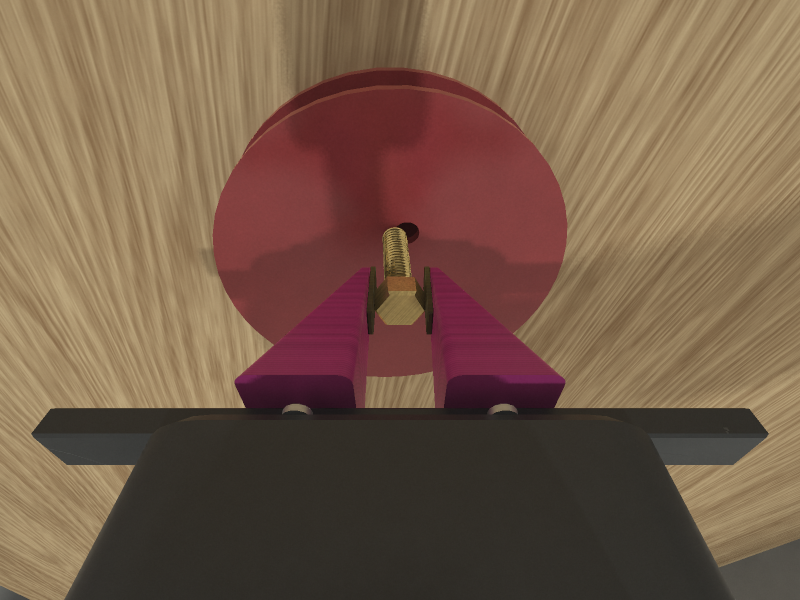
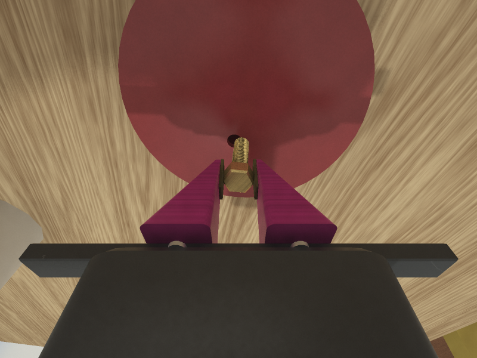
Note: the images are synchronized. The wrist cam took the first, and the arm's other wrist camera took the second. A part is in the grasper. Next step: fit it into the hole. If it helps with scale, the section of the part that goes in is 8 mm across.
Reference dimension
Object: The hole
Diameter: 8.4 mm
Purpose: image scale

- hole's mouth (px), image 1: [406, 233]
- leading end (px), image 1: [394, 236]
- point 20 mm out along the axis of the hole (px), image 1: [411, 271]
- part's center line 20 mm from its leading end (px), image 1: [397, 276]
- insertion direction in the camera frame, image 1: [-0.06, -0.68, 0.73]
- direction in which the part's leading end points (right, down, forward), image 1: [-0.06, -0.69, 0.72]
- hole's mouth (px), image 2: [234, 141]
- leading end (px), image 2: [241, 143]
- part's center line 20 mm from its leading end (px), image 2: [239, 164]
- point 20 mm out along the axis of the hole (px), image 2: [231, 162]
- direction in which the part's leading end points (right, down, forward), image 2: [0.06, -0.63, 0.78]
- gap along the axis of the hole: 1.9 mm
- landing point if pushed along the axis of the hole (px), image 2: [241, 141]
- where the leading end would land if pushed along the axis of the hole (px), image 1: [394, 233]

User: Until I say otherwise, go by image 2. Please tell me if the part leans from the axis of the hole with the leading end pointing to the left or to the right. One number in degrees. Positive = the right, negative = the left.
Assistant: -0.3

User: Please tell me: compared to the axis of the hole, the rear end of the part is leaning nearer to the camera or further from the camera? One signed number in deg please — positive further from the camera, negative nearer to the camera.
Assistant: -0.7

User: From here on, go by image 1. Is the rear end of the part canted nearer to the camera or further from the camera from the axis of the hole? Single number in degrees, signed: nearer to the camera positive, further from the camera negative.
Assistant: -0.6
